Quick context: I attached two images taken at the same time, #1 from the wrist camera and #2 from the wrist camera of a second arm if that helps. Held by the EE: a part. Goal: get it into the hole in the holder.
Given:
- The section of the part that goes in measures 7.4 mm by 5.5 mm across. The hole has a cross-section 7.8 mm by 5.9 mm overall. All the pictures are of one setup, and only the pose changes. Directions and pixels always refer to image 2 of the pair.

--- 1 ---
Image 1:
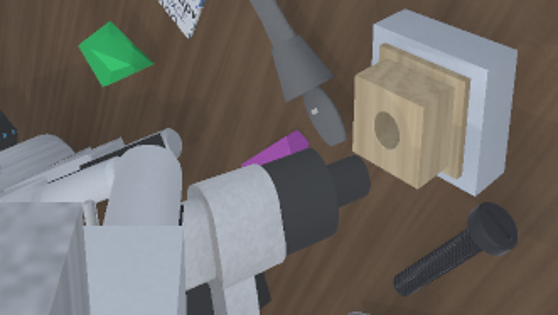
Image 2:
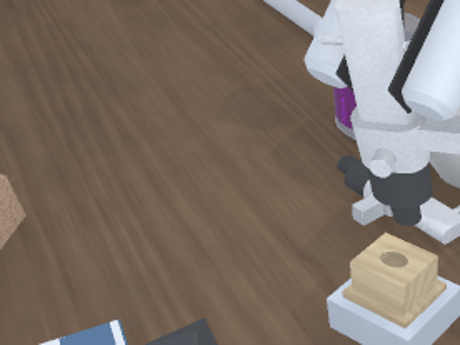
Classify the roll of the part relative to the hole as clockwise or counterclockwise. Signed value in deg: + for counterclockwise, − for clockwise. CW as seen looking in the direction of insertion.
+17.2

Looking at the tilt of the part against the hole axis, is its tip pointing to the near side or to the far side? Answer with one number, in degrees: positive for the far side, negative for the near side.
+9.1

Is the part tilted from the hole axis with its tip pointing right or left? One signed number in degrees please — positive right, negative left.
+7.8
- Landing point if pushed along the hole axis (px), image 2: [407, 254]

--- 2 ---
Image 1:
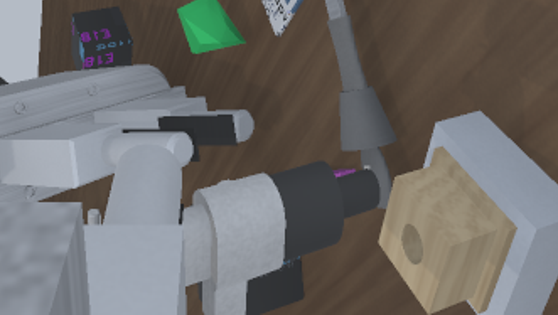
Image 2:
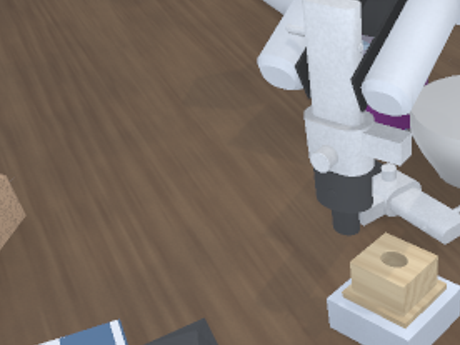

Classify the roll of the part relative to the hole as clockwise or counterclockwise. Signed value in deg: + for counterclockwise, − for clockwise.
+8.0

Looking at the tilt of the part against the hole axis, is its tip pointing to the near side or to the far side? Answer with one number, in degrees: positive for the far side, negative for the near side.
0.0

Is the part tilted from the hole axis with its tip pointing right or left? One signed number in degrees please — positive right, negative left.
-0.7
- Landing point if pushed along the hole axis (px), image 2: [348, 252]
